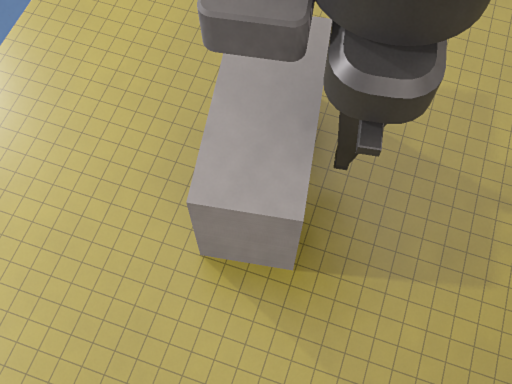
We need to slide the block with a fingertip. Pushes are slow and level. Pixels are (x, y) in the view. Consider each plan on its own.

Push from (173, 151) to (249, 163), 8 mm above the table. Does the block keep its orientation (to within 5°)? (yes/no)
yes

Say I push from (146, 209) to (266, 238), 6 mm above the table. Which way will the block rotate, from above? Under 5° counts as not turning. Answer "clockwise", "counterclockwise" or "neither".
counterclockwise

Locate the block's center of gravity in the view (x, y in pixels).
(264, 140)

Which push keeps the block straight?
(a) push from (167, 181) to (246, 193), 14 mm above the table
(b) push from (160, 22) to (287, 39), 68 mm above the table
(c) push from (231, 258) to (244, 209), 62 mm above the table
(c)

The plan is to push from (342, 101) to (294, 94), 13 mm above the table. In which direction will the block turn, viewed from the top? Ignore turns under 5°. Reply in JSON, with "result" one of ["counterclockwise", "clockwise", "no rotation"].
{"result": "counterclockwise"}

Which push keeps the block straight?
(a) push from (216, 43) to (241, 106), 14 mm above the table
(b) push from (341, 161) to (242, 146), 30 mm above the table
(b)

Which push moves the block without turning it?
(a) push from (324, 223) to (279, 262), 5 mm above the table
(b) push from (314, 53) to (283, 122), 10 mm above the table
(b)
